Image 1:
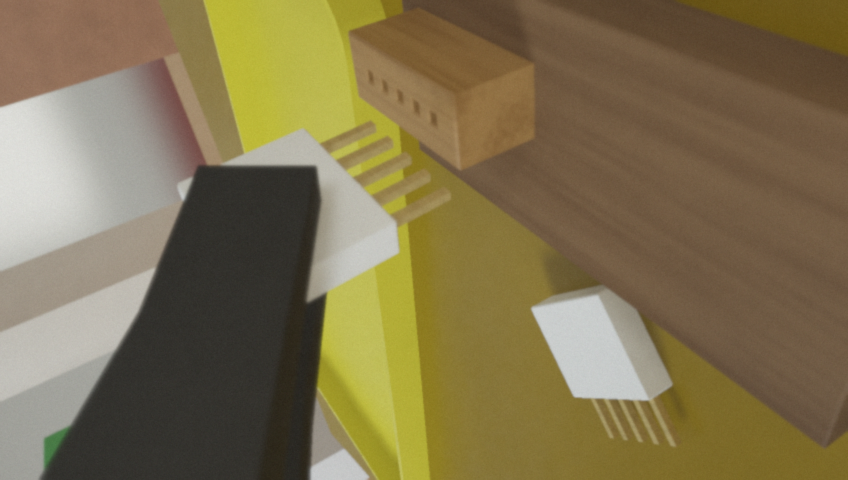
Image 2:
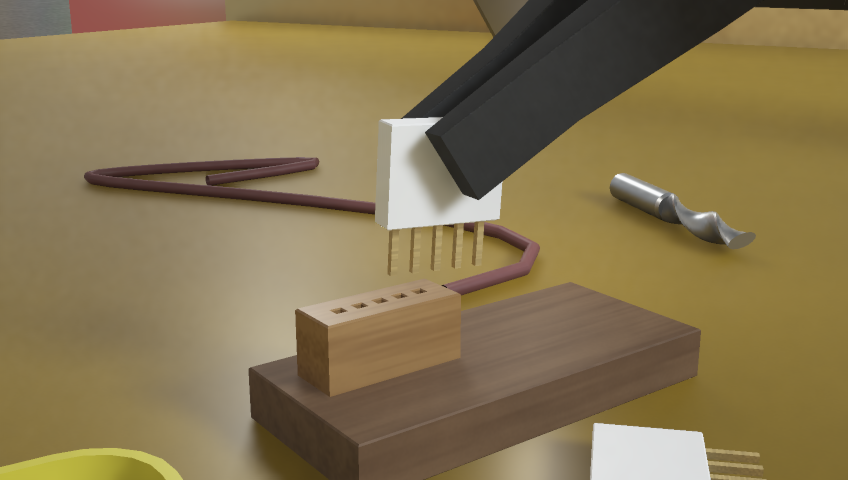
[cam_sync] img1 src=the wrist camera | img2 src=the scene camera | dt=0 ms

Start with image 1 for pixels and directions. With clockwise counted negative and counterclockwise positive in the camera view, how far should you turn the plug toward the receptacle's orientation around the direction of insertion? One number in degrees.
+9°
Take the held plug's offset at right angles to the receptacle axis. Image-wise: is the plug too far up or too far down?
Too far down
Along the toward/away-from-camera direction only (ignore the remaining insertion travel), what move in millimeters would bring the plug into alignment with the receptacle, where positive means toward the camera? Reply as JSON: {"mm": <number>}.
{"mm": -8}
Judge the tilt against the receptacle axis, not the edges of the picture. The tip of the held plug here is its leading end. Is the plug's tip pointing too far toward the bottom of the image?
No
